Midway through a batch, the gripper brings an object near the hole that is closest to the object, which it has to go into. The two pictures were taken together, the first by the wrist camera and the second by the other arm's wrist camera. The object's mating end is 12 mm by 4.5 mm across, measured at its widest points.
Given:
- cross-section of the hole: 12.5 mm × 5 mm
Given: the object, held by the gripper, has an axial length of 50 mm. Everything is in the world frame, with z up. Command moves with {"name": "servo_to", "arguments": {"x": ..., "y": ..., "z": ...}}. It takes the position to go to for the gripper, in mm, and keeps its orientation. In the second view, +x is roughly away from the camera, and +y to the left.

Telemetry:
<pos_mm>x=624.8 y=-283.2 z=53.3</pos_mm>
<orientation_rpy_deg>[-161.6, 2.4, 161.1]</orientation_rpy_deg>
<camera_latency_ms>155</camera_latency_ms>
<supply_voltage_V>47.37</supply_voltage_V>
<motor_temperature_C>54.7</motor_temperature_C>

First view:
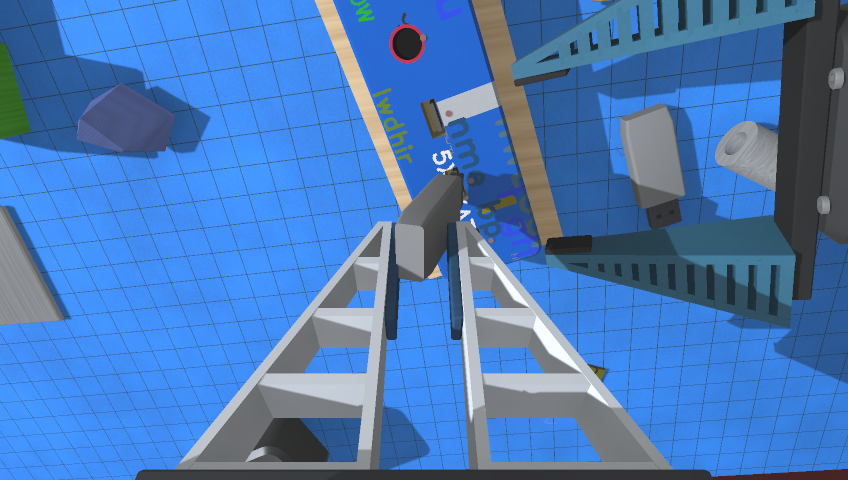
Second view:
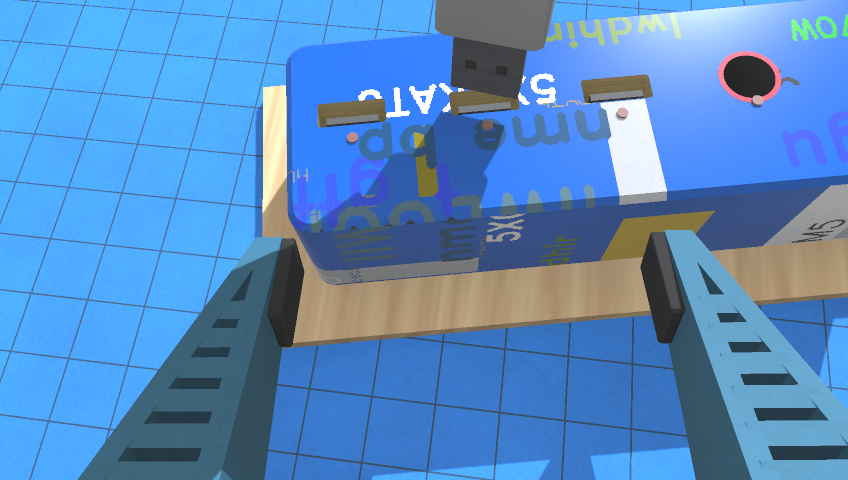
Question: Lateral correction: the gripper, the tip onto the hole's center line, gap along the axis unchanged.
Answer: {"name": "servo_to", "arguments": {"x": 624.9, "y": -283.1, "z": 53.3}}
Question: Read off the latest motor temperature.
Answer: 54.7 C
